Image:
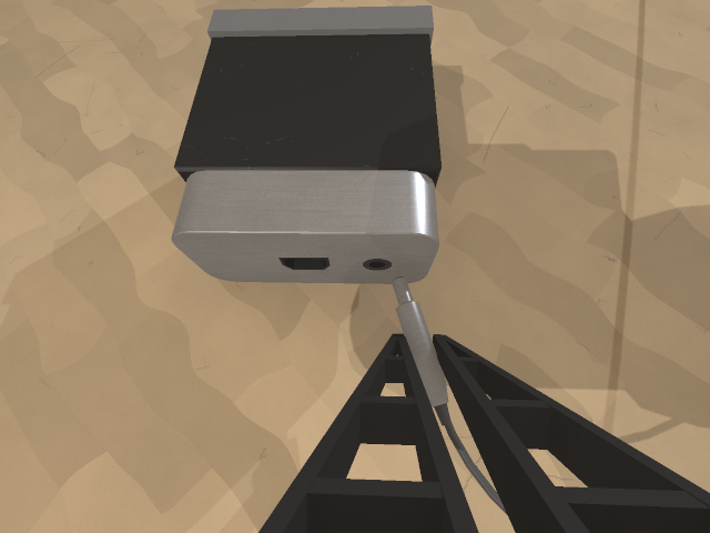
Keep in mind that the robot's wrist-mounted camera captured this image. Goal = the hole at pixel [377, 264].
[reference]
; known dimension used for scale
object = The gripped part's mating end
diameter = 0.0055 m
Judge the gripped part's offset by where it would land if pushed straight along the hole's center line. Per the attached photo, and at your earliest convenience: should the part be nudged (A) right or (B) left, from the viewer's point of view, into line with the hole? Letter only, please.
B

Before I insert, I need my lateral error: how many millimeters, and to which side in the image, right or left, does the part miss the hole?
7.5 mm, right

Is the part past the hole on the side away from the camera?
Yes

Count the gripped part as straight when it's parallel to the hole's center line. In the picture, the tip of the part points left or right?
left

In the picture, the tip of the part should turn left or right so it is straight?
right

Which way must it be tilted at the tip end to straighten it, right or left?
right
